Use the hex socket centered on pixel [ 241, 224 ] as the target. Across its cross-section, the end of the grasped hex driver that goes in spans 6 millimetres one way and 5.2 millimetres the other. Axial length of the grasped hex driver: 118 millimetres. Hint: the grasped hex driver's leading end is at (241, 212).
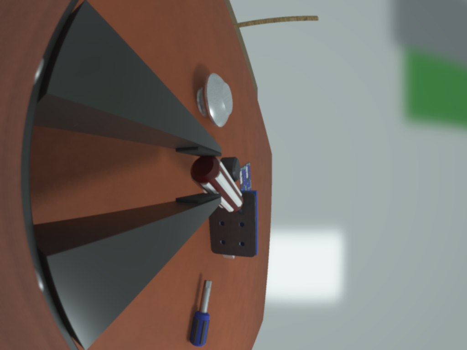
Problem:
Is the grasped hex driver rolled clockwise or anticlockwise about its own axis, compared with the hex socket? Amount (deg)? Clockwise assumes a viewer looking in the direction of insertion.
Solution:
Unclear from this view: probably between 19° clockwise and 34° anticlockwise. I'd look again from closer, or from another side.
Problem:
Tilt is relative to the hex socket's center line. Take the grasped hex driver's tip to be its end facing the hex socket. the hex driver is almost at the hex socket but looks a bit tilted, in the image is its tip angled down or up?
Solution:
its tip is angled down.
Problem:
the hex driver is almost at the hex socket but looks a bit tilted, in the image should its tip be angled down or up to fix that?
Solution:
its tip should be angled up.
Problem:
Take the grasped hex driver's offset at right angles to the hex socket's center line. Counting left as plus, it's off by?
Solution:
-3 mm
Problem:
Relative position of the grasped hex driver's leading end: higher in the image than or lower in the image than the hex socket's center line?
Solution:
higher
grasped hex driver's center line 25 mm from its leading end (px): (236, 206)
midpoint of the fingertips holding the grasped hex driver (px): (211, 174)
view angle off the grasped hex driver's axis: 20°
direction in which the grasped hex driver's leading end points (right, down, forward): [0.27, 0.45, 0.86]
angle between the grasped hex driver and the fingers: 26°
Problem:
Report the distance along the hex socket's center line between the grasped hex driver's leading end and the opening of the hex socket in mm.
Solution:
Unclear at this size: probably 0 to 16 mm. A closer look would help.
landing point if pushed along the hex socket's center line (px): (243, 210)
